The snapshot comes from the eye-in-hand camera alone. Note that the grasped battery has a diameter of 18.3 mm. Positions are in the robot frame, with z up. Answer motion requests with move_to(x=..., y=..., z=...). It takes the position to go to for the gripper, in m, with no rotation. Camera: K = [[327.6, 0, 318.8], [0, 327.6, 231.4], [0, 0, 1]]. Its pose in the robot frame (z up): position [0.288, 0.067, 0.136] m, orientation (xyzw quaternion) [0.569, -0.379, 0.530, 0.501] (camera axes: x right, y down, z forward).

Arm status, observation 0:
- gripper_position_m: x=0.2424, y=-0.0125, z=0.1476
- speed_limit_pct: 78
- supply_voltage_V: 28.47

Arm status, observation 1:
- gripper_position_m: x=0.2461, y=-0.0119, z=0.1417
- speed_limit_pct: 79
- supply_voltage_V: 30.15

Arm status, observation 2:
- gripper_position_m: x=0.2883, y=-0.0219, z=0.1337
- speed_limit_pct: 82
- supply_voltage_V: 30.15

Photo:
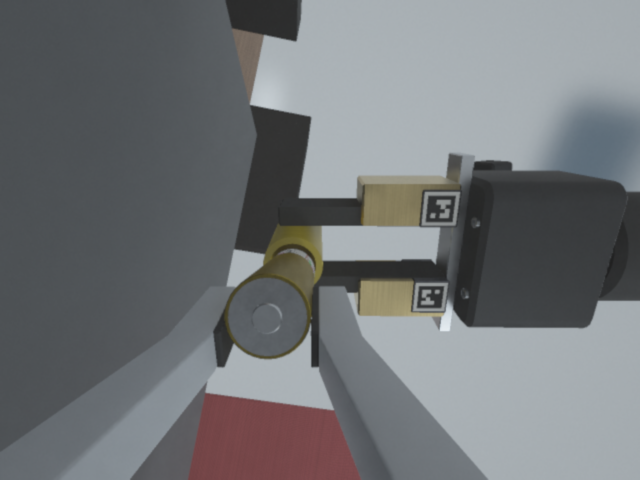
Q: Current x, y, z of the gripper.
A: x=0.2883, y=-0.0219, z=0.1337
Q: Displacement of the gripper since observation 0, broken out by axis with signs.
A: x=0.0459, y=-0.0094, z=-0.0139
